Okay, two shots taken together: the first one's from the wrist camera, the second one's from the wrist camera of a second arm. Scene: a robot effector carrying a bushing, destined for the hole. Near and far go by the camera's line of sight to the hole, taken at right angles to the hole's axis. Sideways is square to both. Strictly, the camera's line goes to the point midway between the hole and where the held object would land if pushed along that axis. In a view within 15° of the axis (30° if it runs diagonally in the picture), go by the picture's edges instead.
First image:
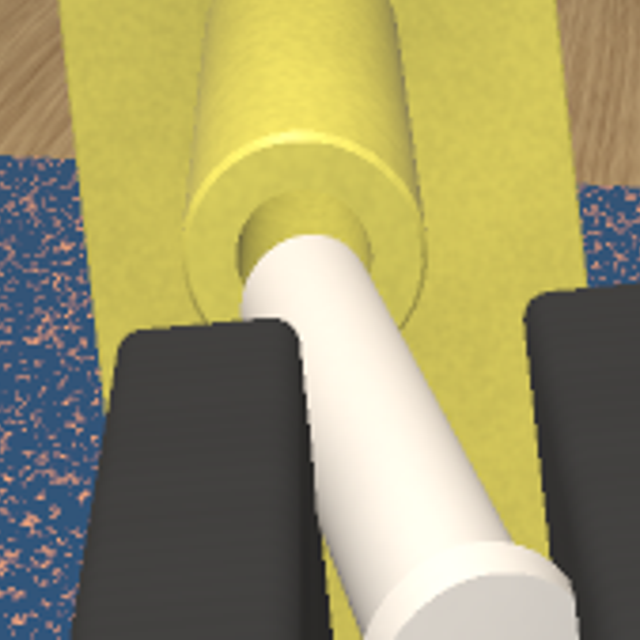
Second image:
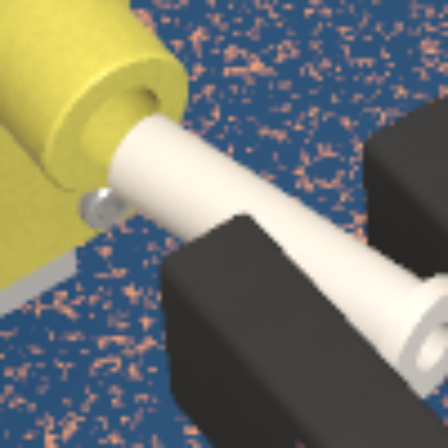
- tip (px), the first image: (306, 303)
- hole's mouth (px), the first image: (304, 257)
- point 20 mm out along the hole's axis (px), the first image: (307, 484)
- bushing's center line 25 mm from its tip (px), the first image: (440, 594)
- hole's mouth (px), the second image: (119, 126)
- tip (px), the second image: (139, 155)
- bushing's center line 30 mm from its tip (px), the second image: (417, 336)
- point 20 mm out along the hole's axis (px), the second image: (256, 278)
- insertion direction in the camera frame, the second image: [-0.56, -0.50, 0.66]
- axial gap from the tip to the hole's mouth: 0.3 cm
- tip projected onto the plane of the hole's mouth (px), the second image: (120, 134)
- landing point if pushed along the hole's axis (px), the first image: (306, 274)

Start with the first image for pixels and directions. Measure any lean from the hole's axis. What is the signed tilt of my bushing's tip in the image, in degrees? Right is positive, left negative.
-13.4°

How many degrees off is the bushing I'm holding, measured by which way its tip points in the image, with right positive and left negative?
-13.4°

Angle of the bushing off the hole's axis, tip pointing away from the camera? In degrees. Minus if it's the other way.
+2.6

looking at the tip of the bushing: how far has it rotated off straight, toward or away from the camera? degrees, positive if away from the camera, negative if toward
+2.6°

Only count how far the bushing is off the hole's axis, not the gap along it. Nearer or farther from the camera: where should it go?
nearer

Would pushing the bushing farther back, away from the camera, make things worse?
Yes

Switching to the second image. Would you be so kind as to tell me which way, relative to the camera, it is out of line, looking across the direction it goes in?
Away from the camera
